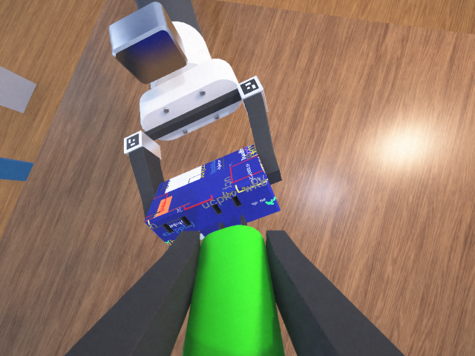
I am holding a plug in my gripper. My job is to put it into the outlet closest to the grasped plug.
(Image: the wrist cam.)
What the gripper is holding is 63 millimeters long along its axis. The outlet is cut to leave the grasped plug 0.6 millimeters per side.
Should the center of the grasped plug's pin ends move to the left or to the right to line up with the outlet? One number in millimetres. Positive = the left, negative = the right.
2.7

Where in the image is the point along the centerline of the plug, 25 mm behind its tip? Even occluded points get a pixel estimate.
(233, 263)

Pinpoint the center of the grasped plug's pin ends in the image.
(233, 222)

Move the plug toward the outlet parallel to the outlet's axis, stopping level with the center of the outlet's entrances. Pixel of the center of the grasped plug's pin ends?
(231, 209)

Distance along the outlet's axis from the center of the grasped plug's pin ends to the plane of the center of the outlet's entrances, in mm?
10.0 mm

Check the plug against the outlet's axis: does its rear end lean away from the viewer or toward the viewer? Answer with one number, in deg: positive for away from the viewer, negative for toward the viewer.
-2

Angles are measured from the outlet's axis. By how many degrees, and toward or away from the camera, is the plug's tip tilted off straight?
2 degrees, away from the camera.

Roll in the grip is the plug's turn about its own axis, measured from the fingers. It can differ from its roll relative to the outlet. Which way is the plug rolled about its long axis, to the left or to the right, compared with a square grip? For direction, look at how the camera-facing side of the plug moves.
left

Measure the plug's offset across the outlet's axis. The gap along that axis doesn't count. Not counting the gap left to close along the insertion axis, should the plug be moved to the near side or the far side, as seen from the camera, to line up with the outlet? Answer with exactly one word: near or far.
near

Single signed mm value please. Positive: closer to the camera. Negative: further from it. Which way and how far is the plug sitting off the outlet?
-3.6

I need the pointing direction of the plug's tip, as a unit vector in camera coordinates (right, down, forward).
[-0.02, -0.50, 0.86]

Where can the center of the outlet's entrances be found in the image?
(226, 205)

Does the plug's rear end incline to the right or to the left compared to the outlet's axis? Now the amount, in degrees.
left, 4°

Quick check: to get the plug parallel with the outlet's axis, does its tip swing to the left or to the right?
left
